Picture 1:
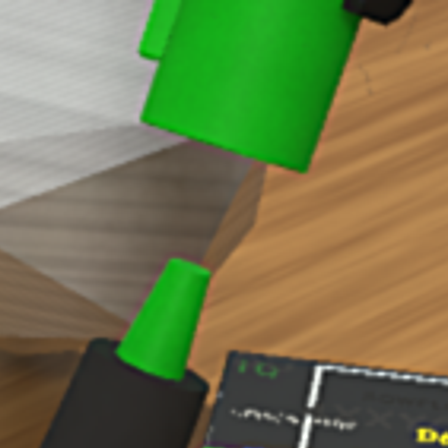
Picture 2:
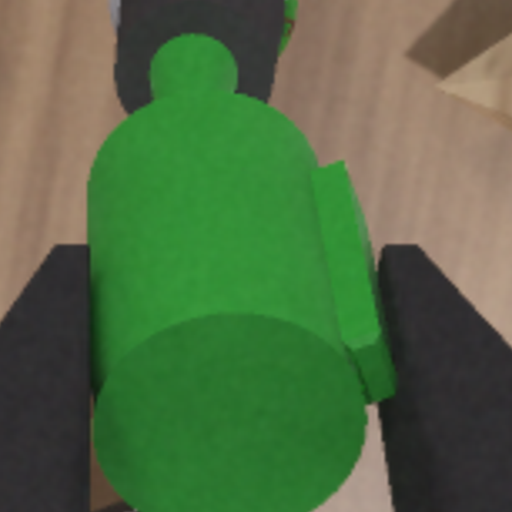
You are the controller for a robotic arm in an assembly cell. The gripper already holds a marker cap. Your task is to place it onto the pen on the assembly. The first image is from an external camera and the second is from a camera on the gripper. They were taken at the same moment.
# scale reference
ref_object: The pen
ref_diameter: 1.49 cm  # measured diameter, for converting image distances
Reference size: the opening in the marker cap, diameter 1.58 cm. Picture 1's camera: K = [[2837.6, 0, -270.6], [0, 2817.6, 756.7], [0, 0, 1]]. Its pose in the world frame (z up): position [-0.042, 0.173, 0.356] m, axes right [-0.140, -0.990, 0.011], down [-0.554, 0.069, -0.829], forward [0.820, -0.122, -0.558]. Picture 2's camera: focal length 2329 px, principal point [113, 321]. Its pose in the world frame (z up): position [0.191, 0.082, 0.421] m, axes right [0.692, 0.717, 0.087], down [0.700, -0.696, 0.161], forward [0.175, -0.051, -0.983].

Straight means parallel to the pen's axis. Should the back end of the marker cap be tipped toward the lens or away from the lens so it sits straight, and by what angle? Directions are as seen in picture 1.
Toward the lens, 7°
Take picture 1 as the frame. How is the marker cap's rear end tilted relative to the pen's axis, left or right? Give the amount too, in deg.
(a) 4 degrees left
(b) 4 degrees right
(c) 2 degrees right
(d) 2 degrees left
a
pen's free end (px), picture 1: [191, 266]
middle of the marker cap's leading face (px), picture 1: [222, 147]
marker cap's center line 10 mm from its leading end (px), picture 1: [256, 50]
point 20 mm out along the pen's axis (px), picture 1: [269, 81]
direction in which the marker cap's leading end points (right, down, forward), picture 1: [-0.29, 0.92, 0.26]
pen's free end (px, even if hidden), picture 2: [187, 127]
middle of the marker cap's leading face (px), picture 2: [204, 193]
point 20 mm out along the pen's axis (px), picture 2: [172, 236]
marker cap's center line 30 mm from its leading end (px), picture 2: [229, 426]
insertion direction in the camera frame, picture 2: [0.08, -0.47, 0.88]
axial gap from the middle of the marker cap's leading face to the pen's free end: 0.012 m
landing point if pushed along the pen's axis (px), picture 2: [211, 129]
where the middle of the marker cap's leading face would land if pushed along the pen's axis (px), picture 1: [175, 259]
